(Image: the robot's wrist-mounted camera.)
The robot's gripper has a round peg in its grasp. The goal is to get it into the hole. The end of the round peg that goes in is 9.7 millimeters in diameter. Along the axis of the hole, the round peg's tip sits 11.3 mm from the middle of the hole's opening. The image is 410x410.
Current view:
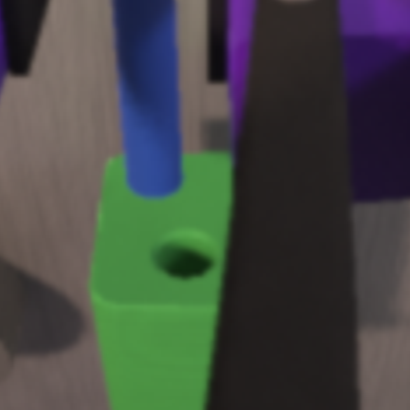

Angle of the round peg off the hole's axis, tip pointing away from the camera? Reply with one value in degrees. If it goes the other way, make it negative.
0
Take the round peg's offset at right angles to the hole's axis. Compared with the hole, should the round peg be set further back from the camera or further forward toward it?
Further forward
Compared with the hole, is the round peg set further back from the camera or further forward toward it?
Further back
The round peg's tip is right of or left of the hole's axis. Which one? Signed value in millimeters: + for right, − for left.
-4.4
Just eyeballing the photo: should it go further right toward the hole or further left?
It should go further right.
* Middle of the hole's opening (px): (185, 253)
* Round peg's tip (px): (154, 178)
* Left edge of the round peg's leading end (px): (126, 179)
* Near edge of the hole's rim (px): (187, 275)
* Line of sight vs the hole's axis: 39°
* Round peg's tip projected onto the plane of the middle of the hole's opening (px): (157, 220)
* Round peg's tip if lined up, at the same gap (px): (183, 213)
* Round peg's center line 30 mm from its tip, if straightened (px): (146, 47)
